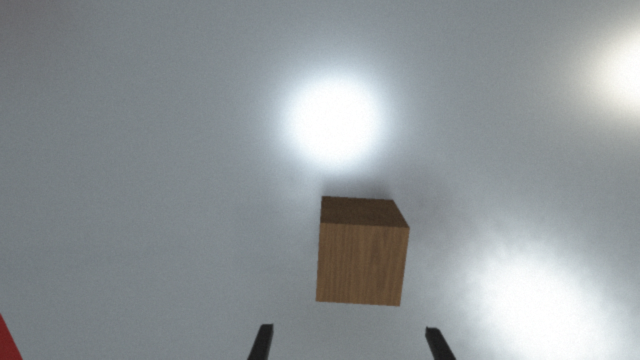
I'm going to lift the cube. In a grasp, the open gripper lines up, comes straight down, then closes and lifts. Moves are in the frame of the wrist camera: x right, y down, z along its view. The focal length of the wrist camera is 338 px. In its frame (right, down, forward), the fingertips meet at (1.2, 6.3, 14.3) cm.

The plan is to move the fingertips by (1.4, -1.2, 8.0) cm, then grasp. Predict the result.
It's held firmly, and lifts cleanly.

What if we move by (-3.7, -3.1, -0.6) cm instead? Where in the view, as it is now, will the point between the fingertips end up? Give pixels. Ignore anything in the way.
(259, 259)

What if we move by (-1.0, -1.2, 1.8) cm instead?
(325, 288)

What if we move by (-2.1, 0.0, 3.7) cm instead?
(304, 298)

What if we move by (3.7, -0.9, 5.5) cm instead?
(404, 271)

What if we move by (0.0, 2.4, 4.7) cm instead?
(341, 335)
